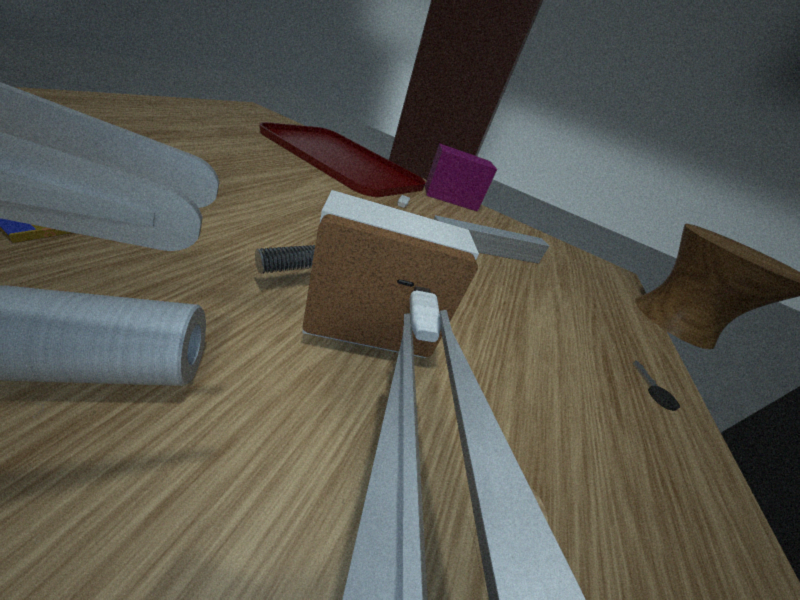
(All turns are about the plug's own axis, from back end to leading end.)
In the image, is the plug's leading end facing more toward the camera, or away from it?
away

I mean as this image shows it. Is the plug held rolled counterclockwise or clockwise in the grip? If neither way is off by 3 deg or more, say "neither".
clockwise
